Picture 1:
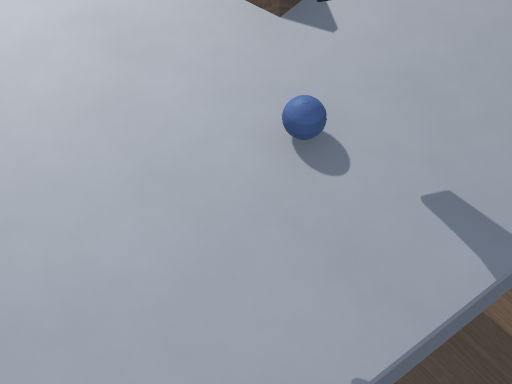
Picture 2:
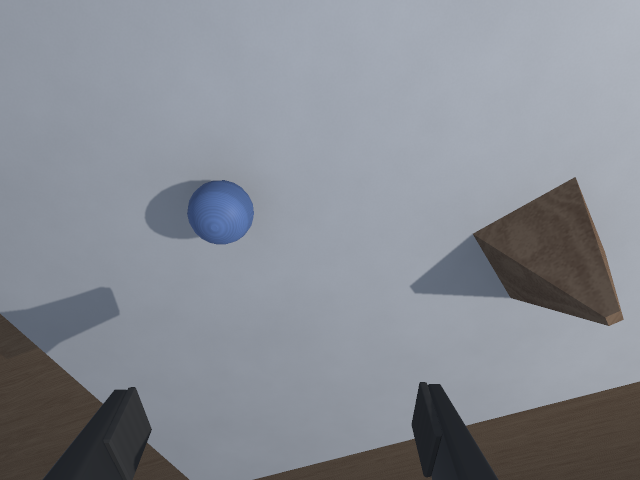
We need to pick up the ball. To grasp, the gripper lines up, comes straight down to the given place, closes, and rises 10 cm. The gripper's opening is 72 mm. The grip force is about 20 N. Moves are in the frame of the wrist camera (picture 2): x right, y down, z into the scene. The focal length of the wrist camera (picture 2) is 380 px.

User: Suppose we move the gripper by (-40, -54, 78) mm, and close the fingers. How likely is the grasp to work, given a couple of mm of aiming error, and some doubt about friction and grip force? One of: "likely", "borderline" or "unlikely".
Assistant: likely
